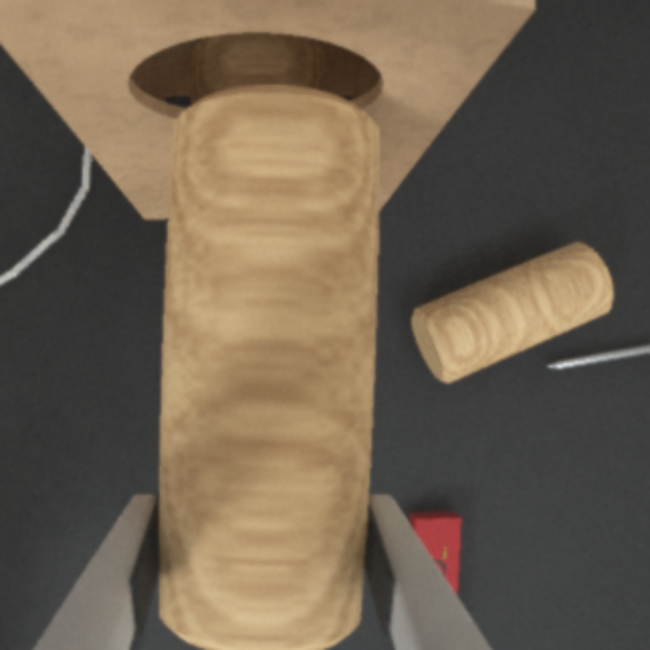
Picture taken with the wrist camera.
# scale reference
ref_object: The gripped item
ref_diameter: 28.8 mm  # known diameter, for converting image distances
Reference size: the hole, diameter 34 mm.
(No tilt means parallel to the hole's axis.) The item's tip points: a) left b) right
b

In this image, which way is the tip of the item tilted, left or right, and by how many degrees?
Right, 2 degrees

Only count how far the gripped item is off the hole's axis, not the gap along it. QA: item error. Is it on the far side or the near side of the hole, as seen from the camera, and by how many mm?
Far side, 6 mm
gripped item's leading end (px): (276, 119)
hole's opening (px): (255, 87)
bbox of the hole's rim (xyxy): [128, 32, 383, 127]
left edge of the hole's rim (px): (130, 92)
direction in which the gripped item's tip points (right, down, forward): [0.03, -0.99, -0.14]
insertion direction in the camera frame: [0.00, -0.99, -0.16]
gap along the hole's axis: 3 mm
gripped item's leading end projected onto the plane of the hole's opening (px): (276, 103)
